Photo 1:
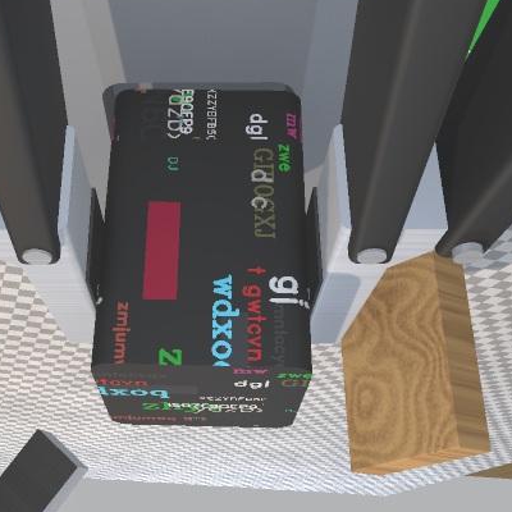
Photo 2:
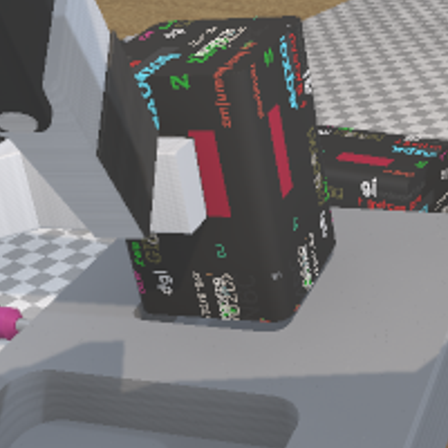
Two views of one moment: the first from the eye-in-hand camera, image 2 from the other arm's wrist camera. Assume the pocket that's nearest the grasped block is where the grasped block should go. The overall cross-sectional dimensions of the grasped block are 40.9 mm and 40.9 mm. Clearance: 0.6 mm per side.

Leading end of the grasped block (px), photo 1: [207, 148]
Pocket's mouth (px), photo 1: [199, 141]
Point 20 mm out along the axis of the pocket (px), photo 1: [198, 214]
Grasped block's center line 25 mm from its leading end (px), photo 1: [205, 238]
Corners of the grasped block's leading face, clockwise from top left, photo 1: [112, 88], [303, 90], [284, 196], [130, 194]
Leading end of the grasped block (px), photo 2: [242, 274]
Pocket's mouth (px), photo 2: [236, 281]
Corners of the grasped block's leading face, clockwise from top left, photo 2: [205, 233], [340, 238], [288, 323], [137, 313]
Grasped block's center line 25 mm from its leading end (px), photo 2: [225, 188]
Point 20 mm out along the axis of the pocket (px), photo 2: [225, 213]
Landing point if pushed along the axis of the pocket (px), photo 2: [243, 277]
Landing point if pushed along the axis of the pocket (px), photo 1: [207, 144]
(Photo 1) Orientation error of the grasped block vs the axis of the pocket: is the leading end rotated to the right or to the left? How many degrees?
1 deg right
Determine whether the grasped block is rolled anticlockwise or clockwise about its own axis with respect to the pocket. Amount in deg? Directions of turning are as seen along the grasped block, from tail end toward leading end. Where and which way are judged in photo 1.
0 deg
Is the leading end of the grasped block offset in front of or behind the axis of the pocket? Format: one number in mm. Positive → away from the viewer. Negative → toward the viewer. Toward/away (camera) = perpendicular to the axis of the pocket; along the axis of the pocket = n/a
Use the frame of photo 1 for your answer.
+1.0
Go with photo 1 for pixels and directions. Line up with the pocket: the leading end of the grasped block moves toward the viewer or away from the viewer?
Toward
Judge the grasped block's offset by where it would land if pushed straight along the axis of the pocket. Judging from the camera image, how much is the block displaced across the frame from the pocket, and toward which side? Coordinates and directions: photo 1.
2.0 mm toward the right
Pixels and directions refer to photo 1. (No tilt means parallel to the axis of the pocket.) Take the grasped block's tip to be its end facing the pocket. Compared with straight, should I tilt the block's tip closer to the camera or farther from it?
Closer to the camera.
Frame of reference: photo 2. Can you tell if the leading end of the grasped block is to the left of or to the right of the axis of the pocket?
Right
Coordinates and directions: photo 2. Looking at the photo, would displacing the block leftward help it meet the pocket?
Yes
